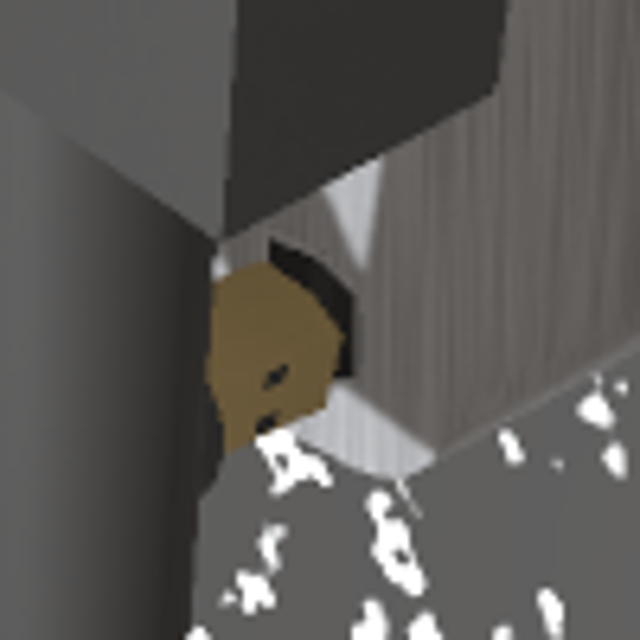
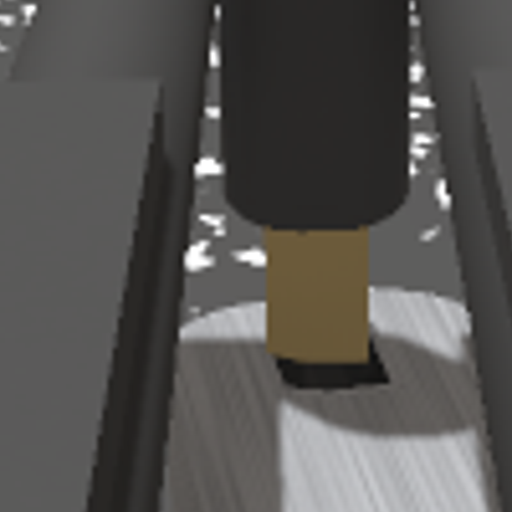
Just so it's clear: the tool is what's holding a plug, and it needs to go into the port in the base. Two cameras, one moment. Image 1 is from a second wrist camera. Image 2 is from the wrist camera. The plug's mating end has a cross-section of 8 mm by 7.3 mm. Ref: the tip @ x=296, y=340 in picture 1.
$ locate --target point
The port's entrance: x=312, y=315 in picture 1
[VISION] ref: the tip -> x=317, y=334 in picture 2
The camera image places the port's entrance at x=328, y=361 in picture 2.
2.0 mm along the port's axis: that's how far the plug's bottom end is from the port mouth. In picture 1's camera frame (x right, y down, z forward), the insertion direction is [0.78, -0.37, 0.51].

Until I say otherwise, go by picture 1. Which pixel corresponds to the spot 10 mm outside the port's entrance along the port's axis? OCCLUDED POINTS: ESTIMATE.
x=194, y=371
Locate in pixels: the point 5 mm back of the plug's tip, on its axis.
x=238, y=365
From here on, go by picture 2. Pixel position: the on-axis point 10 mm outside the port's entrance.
x=327, y=244
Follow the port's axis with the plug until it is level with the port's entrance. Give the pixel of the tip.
x=317, y=356
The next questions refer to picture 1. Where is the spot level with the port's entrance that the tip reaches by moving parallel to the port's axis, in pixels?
x=319, y=329
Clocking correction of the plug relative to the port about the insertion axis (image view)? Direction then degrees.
CCW 11.0 deg
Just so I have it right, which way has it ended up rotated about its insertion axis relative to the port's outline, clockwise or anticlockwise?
Clockwise
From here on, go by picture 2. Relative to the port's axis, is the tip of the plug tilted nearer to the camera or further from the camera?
further
